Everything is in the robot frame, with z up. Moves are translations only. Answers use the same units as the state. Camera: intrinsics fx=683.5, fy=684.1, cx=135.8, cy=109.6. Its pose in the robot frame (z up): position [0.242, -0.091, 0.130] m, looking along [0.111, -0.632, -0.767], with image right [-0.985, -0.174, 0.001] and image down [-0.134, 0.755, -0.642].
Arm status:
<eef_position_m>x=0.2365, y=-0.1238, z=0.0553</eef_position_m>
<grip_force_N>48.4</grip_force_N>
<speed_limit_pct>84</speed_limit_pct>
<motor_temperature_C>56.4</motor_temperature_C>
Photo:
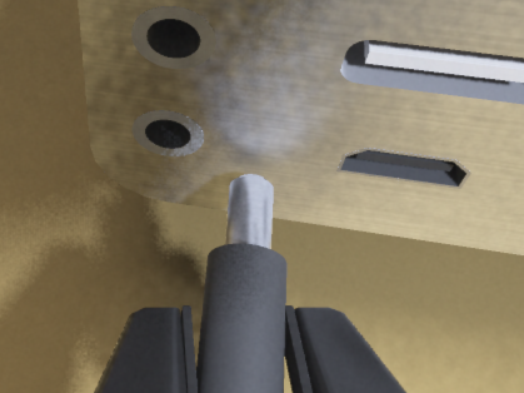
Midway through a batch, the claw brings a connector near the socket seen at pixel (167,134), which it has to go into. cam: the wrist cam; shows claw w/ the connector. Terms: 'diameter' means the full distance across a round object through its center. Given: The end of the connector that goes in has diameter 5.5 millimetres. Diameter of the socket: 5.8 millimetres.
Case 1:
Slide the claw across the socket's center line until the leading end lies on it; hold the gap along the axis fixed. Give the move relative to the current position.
x=0.0113, y=0.0000, z=0.0050
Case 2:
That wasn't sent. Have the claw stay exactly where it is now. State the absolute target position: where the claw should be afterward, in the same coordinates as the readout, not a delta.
x=0.2365, y=-0.1238, z=0.0553
